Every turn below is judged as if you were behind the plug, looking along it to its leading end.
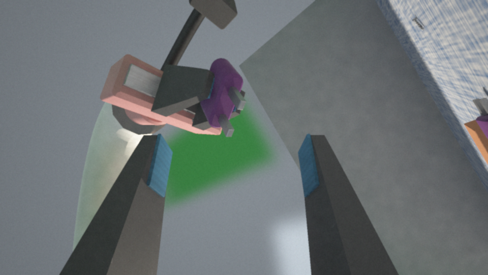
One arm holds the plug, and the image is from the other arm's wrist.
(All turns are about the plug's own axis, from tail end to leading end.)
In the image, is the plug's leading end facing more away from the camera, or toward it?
toward
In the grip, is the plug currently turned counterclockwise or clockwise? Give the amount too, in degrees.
clockwise, 19°
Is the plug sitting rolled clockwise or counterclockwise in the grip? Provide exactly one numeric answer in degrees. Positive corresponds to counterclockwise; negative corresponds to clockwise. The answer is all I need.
-19
